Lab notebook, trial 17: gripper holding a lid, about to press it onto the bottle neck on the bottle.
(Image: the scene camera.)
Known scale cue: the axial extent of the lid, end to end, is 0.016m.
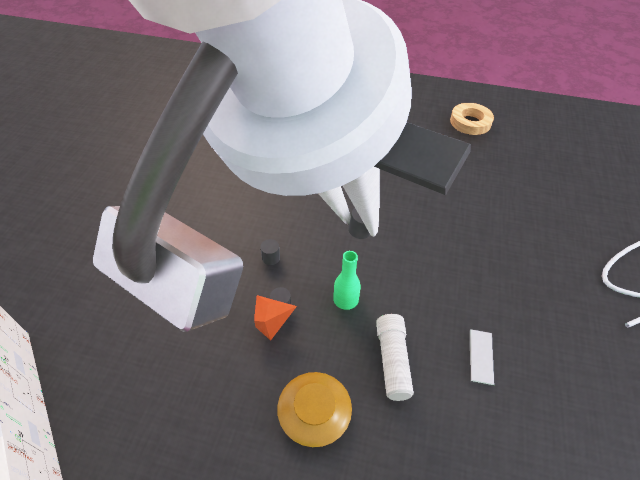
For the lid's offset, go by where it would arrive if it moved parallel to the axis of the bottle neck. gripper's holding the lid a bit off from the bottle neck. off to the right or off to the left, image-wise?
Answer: to the right
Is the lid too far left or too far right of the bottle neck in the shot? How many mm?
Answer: Right, 5 mm
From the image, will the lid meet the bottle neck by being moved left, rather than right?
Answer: Yes
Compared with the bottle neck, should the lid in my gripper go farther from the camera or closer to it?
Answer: It should go closer to the camera.
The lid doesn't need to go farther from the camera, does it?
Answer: No, it doesn't.
